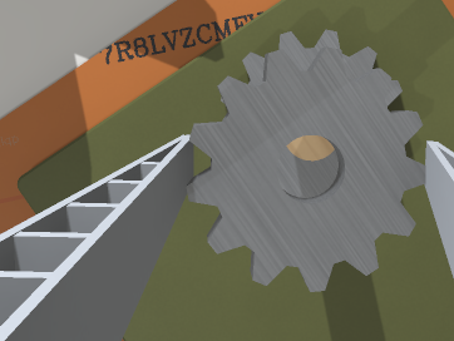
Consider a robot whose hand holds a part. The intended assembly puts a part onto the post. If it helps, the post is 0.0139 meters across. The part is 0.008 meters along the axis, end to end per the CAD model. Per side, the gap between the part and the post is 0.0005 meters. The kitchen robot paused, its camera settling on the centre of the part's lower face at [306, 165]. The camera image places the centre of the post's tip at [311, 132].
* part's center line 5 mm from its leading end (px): [309, 167]
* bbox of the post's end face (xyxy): [283, 103, 340, 160]

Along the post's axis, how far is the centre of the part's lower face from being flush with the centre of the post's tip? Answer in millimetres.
Unclear from nearly end-on: roughly 1 to 21 mm. A side view would help.
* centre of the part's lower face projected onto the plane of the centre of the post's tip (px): [307, 158]
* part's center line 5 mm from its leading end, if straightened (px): [305, 168]

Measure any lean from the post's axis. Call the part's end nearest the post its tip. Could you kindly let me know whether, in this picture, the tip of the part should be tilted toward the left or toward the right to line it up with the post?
The tip should be tilted toward the right.

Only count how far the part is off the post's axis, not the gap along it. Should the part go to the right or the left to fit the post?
It should go to the right.

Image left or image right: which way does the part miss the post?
Image left

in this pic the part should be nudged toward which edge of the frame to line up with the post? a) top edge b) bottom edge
a

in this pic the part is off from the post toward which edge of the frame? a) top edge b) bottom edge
b
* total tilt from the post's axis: 9°
